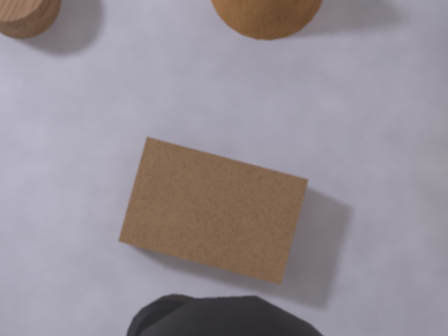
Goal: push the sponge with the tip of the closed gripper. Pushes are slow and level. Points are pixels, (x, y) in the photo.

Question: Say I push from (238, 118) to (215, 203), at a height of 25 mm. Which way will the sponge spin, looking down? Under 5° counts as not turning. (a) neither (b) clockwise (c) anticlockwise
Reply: a
